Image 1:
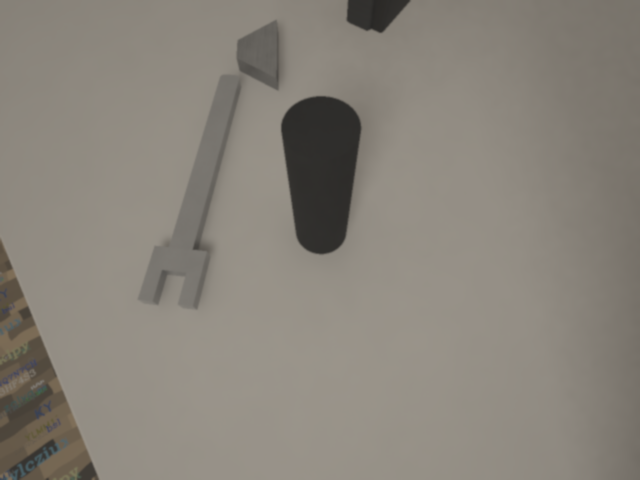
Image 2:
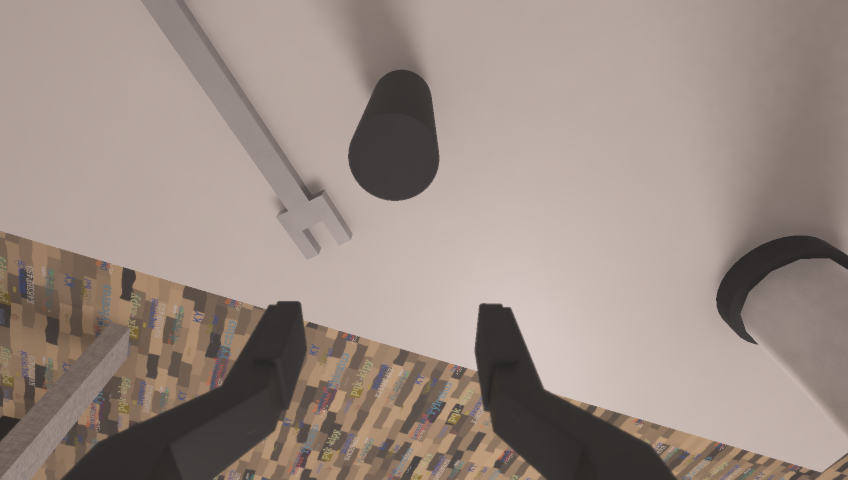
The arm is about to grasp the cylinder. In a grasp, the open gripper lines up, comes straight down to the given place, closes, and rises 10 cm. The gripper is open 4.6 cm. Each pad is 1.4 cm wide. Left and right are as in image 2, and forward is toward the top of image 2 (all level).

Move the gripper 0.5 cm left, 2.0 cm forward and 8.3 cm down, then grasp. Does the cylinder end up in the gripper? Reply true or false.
true

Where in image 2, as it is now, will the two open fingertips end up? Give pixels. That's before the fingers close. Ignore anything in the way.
(332, 155) and (444, 157)

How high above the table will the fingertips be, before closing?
10.7 cm
